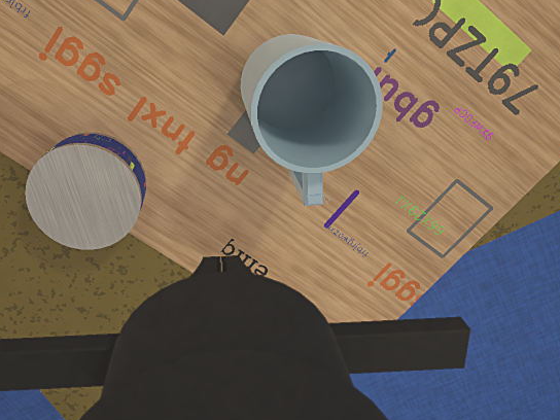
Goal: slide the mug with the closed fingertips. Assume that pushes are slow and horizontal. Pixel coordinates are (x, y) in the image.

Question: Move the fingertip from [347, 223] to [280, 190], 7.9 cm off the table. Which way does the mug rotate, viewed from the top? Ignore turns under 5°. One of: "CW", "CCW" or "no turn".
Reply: CW
